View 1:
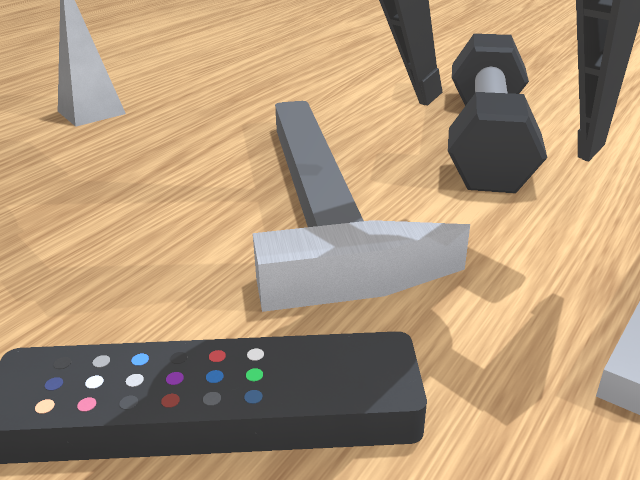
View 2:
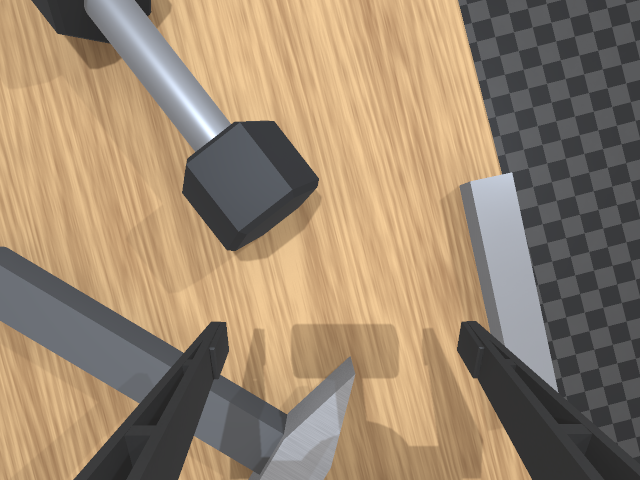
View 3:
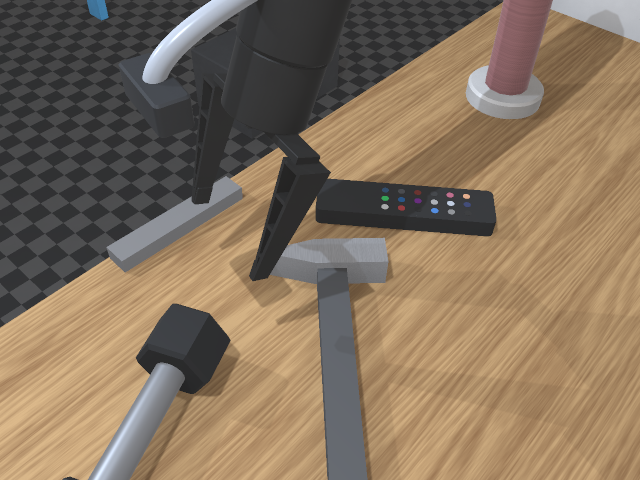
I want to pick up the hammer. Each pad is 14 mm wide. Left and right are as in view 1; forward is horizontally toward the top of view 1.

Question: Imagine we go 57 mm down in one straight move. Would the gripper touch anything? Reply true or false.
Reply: false
